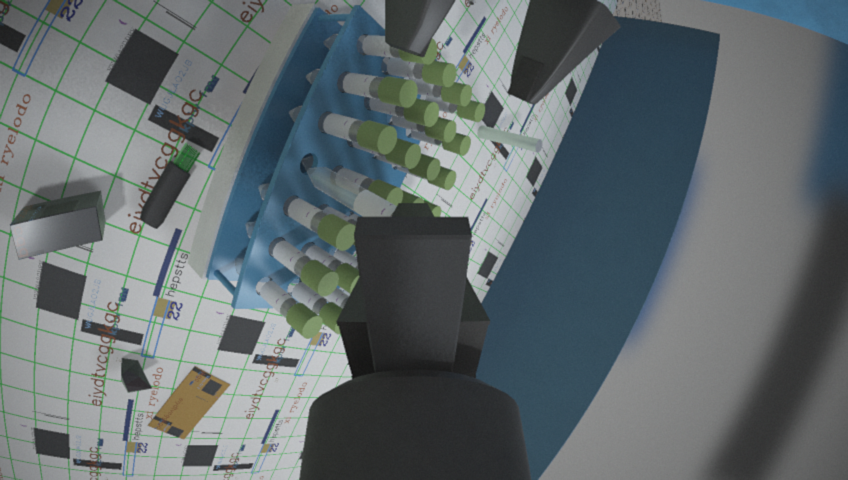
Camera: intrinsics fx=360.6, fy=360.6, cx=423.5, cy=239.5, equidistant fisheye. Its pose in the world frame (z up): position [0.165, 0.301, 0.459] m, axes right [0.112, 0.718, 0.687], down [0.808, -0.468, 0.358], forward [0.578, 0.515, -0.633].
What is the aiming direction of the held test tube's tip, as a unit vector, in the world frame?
[-0.23, -0.15, -0.96]
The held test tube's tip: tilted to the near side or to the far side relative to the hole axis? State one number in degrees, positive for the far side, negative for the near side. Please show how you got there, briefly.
If it were straight, the held test tube would be seen about 41° from end-on
It's seen about 45° from end-on
Its rear end leans 45 - 41 = 4° to the far side, so its tip points to the near side
=> -4
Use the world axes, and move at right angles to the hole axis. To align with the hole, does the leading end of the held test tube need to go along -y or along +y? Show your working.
Move toward the bottom of the picture ≈ -3.3 mm, along [0.72, -0.69, 0.01]
Move to the far side ≈ 5.0 mm, along [0.68, 0.70, -0.20]
y: -3.3 × -0.69 + 5.0 × 0.7 = 5.8 mm
=> +y
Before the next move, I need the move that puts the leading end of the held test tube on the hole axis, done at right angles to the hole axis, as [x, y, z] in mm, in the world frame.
[1.0, 5.8, -1.0]
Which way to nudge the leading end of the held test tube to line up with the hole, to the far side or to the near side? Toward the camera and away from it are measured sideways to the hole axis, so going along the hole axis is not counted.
Far side
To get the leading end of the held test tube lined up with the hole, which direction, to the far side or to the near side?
Far side
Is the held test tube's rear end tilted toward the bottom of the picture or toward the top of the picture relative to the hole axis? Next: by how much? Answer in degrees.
Down, 4°
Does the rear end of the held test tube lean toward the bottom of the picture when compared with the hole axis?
Yes
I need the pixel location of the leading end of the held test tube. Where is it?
(309, 170)
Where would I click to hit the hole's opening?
(309, 164)
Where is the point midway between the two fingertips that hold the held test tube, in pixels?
(412, 224)
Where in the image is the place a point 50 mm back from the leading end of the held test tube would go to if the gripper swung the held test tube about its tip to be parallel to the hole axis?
(372, 199)
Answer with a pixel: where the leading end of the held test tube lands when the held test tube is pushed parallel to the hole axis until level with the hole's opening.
(300, 166)
